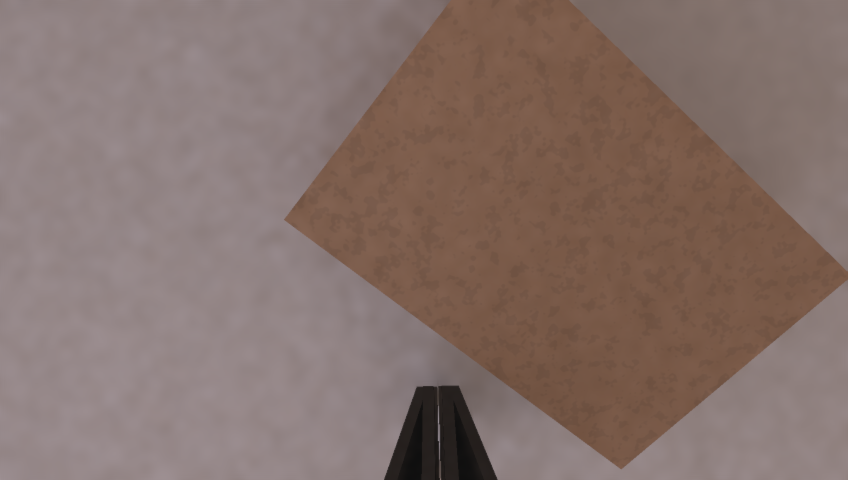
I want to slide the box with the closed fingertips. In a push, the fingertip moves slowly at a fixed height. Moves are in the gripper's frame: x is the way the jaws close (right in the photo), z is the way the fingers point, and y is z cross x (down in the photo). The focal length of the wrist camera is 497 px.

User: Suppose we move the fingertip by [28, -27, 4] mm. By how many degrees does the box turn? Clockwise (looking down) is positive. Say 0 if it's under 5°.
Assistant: -27
